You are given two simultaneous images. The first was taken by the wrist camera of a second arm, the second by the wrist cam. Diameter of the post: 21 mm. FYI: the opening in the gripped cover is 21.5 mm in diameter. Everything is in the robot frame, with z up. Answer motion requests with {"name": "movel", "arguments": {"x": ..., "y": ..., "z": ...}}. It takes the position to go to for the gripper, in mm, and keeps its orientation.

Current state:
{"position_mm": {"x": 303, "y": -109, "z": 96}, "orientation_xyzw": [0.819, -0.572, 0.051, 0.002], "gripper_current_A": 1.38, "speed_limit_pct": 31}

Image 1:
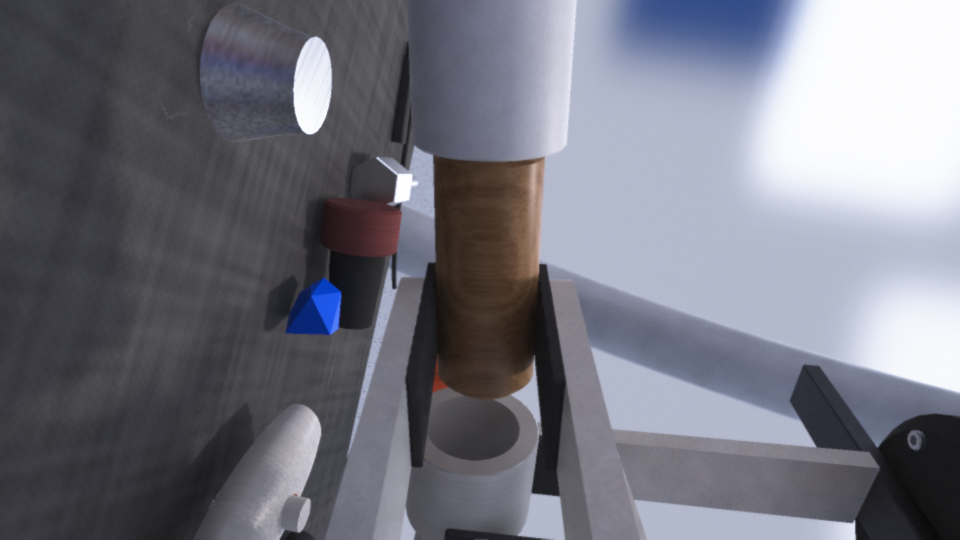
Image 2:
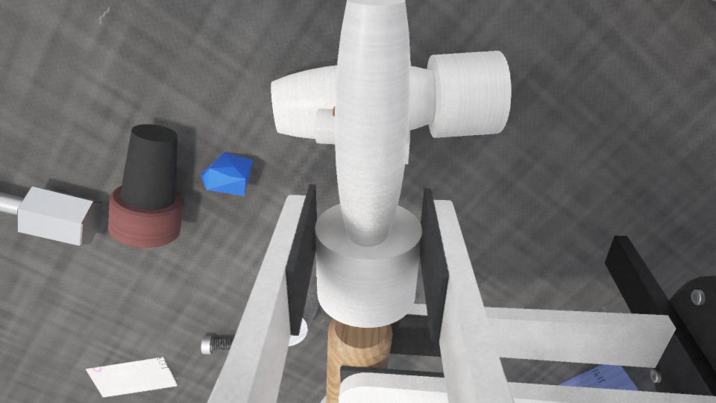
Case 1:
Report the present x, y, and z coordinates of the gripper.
{"x": 303, "y": -109, "z": 96}
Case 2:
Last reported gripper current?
1.38 A
